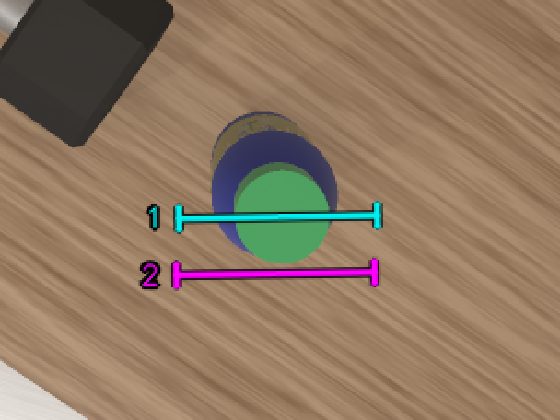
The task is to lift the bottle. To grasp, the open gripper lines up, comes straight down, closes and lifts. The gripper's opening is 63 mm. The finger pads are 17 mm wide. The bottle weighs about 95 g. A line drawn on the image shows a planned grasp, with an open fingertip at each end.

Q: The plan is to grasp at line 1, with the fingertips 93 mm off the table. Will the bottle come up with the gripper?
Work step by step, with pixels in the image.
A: Open fingertips: [178, 218] and [377, 215]
Way in: clear.
The fingers overlap it by 21 mm from their tips.
Width at the pads: 29 mm
Once gripped, the pads press on it about 25° from head-on.
Weight: about 95 g
Center of mass: [269, 181], 4 mm horizontally from the middle of where it's gripped
The pads can hold that.
Answer: Yes
